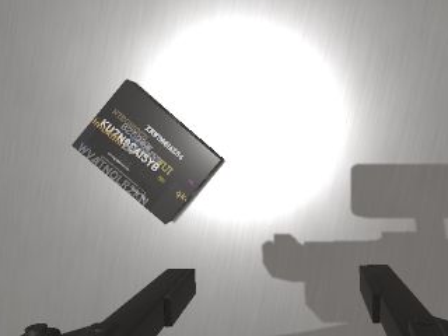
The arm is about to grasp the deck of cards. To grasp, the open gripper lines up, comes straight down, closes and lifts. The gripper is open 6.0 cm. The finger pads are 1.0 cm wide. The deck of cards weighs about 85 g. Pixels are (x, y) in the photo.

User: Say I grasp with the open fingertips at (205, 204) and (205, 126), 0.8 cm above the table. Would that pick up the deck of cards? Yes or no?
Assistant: No
